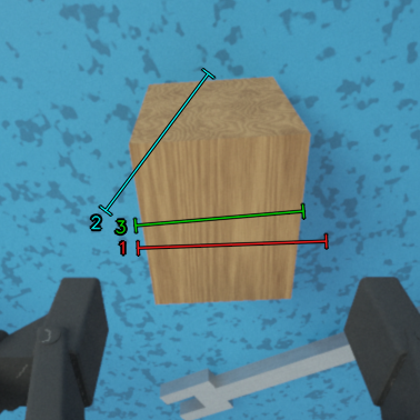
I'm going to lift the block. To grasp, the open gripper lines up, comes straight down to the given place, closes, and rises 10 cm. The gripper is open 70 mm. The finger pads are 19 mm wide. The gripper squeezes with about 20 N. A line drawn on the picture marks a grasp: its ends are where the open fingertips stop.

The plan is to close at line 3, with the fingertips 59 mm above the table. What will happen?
It's held firmly, and lifts cleanly.
